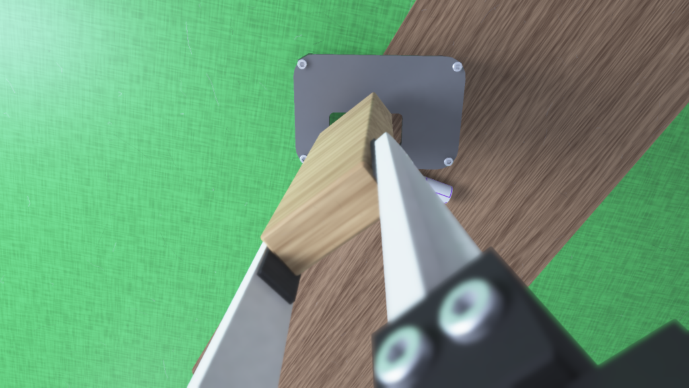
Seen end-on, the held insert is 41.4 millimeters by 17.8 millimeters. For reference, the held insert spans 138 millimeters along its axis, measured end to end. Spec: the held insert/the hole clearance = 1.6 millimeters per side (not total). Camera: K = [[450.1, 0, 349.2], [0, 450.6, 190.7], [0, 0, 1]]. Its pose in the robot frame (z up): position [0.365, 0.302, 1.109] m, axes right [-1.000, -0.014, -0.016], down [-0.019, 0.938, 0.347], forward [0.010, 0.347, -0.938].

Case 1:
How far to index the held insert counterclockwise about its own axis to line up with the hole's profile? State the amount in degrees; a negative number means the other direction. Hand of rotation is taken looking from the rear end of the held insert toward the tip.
-39
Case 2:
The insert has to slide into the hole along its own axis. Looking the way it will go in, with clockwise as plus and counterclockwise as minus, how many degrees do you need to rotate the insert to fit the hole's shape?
+39°
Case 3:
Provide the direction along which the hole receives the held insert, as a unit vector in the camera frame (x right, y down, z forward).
[0.02, -0.35, 0.94]
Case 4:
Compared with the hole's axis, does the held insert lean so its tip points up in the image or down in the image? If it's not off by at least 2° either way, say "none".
none
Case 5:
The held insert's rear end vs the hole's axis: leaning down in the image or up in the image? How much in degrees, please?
0°
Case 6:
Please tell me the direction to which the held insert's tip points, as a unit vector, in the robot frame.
[-0.06, -0.01, -1.00]
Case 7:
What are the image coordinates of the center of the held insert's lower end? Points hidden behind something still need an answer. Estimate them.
x=355, y=125
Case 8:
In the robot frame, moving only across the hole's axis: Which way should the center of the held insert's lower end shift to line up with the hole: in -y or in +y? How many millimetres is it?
+y, 4.9 mm
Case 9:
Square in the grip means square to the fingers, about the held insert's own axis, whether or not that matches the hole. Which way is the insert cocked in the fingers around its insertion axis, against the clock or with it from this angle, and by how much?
With the clock, 4°
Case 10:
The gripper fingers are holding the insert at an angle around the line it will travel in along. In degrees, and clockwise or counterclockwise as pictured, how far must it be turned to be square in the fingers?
4 degrees, counterclockwise
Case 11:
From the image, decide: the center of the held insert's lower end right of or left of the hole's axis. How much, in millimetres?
Left, 6.3 mm
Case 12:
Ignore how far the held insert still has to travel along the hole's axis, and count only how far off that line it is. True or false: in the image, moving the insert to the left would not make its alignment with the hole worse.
False
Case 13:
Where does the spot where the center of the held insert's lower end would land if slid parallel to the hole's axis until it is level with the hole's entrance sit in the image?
x=355, y=121
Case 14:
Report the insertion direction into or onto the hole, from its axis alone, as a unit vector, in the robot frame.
[0.00, 0.00, -1.00]
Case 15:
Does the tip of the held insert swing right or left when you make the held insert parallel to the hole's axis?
Left
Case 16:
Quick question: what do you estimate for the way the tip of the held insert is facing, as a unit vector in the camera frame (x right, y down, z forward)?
[0.07, -0.35, 0.93]
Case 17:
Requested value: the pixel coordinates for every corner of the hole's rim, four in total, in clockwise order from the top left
x=329, y=112, x=403, y=113, x=401, y=147, x=329, y=146
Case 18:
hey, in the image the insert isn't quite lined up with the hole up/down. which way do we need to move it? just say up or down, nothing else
down
